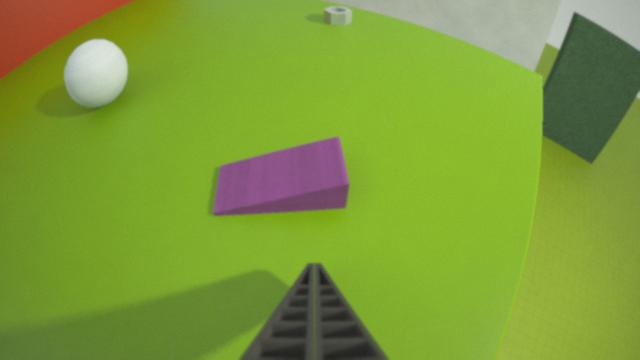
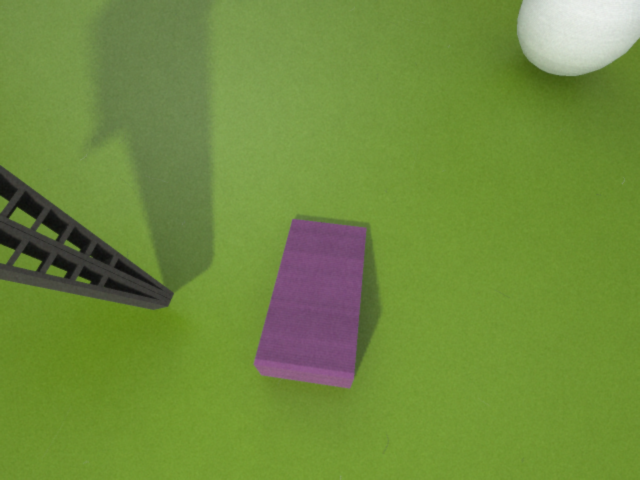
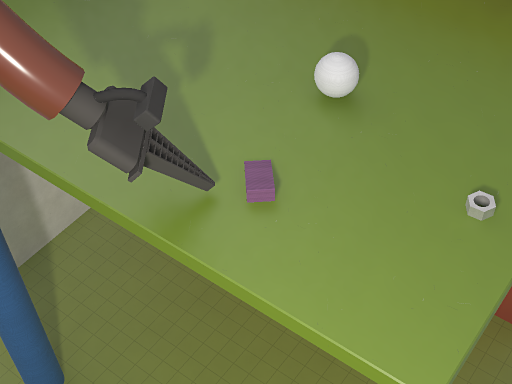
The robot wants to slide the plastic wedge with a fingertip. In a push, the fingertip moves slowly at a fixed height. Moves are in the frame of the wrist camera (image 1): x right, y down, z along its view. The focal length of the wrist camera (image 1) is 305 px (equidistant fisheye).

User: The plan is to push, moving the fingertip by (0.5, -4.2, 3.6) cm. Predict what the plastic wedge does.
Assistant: It slides, and turns counterclockwise by about 15° (seen from above).
